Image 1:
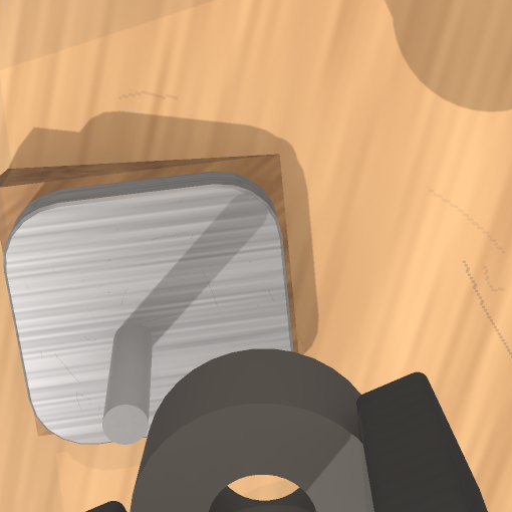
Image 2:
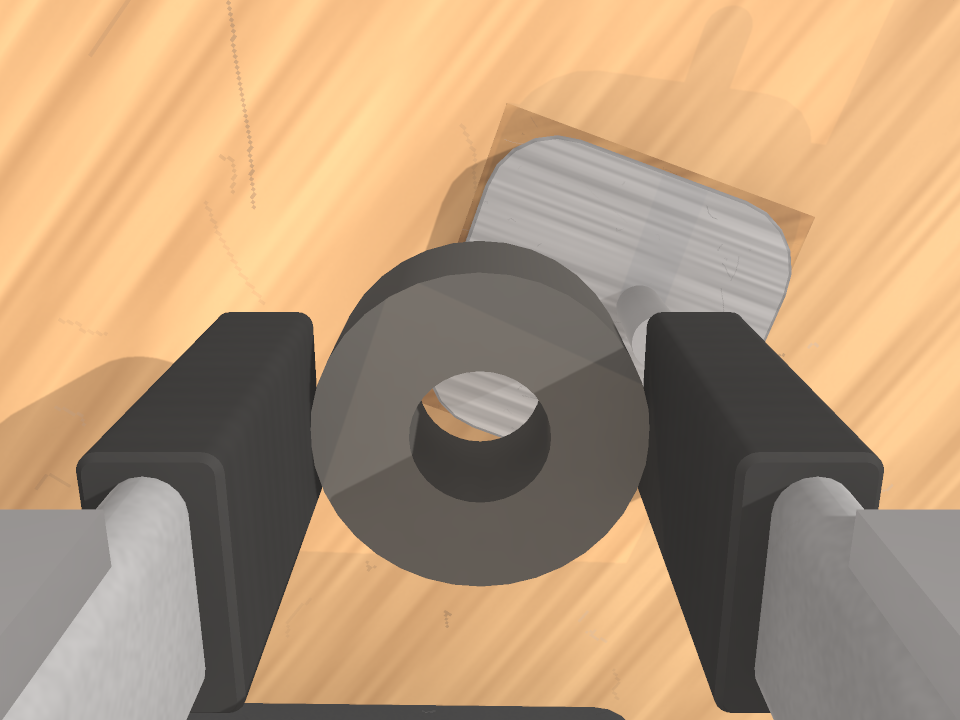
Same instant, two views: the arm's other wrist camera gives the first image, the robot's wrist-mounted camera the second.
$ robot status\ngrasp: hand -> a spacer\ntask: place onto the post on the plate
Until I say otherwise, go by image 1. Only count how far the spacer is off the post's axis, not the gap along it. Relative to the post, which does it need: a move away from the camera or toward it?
away
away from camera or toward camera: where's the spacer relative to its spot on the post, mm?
toward camera, 9.9 mm
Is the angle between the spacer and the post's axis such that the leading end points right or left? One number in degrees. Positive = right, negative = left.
6
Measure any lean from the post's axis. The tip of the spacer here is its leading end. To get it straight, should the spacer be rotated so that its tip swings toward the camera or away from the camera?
Toward the camera
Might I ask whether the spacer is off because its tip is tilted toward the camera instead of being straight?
No
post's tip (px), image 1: [125, 424]
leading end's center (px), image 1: [264, 456]
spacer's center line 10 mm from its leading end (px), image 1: [263, 498]
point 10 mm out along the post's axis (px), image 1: [122, 460]
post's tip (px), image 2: [659, 343]
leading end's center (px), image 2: [480, 384]
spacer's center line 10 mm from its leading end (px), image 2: [480, 417]
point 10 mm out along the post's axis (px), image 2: [669, 359]
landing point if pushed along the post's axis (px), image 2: [492, 340]
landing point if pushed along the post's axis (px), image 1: [250, 366]
